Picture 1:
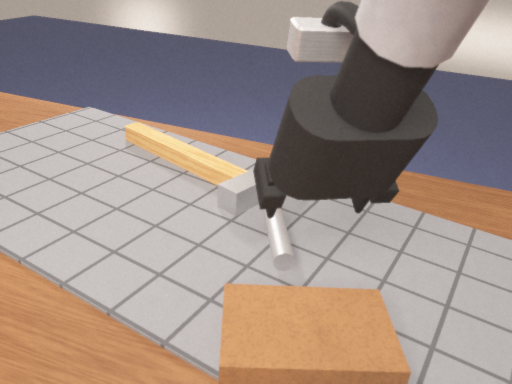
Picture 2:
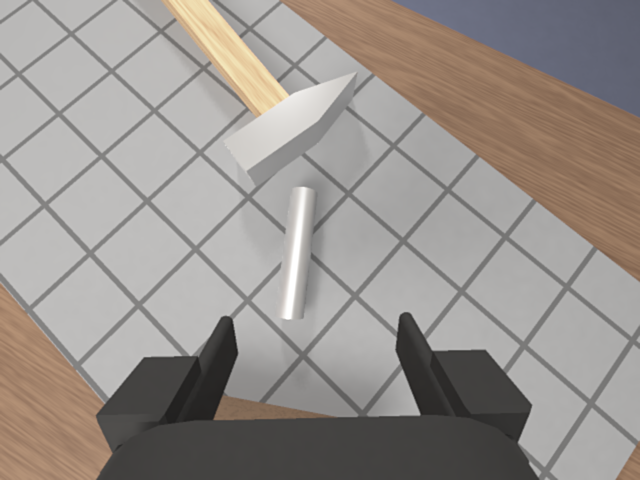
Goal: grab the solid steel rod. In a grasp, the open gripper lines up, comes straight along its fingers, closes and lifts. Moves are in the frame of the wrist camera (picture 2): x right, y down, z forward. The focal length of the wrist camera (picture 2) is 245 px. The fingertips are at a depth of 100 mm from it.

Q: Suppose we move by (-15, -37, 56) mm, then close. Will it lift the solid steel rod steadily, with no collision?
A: Yes
